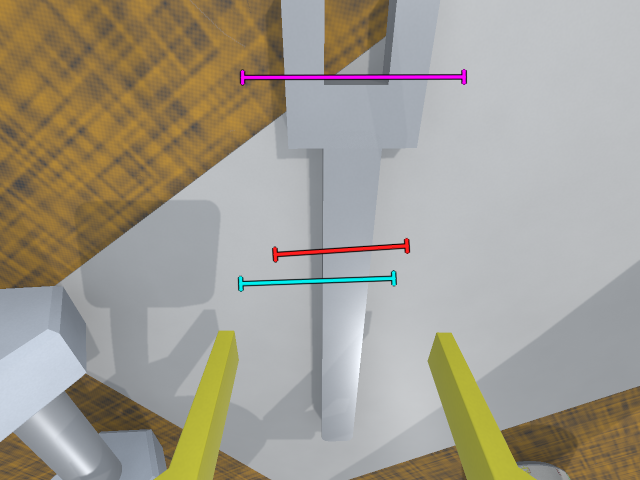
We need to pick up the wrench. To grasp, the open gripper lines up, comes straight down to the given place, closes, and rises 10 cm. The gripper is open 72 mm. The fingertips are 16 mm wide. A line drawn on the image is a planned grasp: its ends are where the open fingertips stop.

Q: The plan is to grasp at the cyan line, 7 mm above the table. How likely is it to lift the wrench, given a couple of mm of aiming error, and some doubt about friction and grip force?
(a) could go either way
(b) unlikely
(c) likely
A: c
